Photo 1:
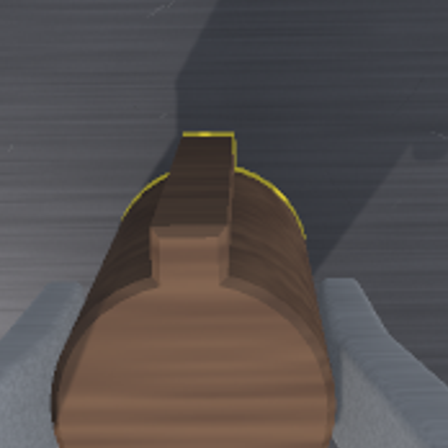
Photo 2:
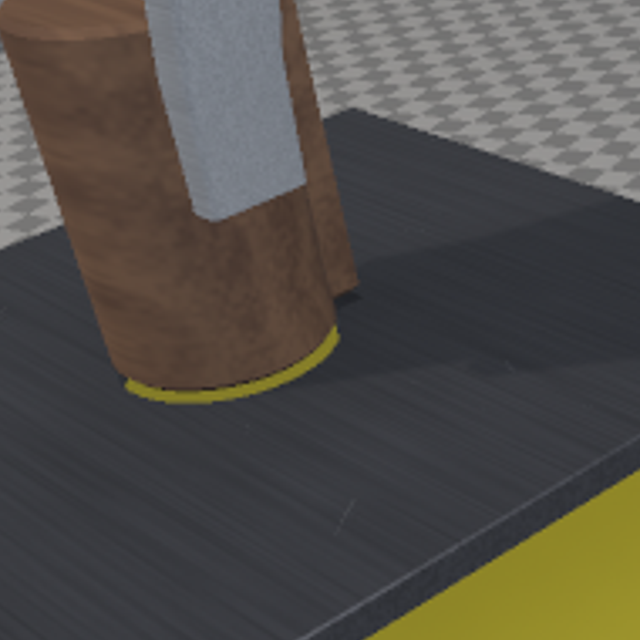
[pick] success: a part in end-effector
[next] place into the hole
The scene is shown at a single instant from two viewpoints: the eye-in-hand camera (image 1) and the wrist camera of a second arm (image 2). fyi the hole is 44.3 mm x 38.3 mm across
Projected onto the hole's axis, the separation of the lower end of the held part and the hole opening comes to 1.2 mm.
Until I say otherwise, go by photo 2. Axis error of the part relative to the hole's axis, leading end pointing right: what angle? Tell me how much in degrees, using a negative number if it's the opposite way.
0
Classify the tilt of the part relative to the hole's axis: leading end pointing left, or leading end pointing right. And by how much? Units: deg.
0 degrees
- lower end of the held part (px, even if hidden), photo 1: (210, 259)
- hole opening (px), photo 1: (210, 257)
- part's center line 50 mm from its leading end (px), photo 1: (195, 385)
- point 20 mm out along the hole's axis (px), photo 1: (206, 297)
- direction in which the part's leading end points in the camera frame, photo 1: [0.00, -0.16, 0.99]
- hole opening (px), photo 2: (227, 345)
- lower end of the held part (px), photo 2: (226, 339)
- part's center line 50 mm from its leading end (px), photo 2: (138, 35)
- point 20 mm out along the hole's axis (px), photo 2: (195, 233)
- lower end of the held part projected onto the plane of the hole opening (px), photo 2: (227, 345)
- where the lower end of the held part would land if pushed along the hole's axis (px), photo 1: (210, 257)
